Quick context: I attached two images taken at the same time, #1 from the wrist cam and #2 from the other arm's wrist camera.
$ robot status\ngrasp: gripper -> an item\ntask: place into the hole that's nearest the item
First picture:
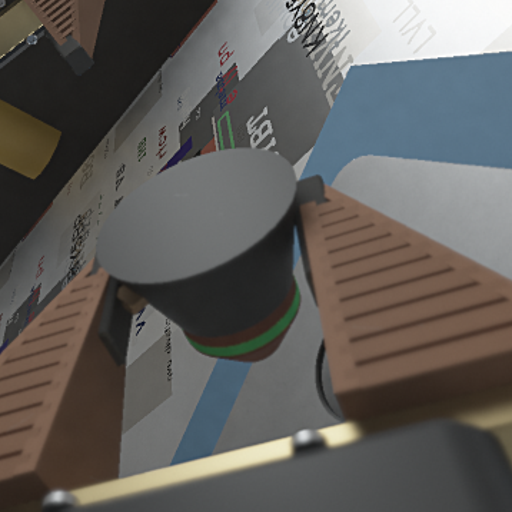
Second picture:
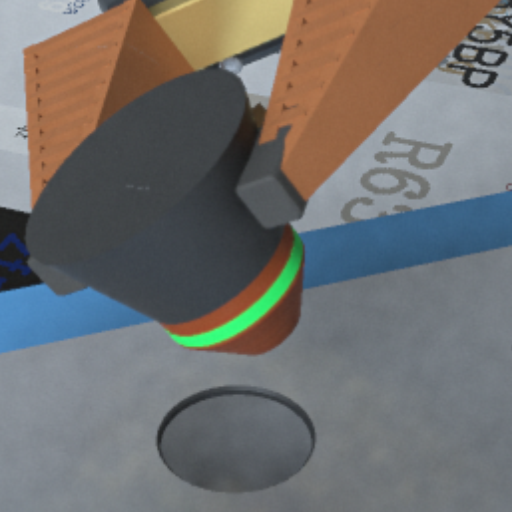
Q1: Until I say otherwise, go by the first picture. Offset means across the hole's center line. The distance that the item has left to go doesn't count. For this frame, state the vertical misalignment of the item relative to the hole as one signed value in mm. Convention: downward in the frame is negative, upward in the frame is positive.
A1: -5.4 mm
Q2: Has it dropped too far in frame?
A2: Yes
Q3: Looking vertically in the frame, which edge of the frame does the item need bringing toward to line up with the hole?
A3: The top edge
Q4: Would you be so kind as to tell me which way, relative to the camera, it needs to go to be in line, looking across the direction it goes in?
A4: Toward the camera
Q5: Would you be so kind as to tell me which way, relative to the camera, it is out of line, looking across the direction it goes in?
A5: Away from the camera
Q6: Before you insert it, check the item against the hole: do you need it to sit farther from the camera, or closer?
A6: Closer
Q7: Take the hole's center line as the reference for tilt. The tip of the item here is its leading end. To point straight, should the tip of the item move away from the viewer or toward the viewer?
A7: toward
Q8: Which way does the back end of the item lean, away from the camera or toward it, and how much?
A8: Toward the camera, 15 degrees.
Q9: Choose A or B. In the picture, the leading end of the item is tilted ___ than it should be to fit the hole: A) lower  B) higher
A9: A
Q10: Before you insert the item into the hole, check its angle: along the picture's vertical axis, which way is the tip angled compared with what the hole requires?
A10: Down
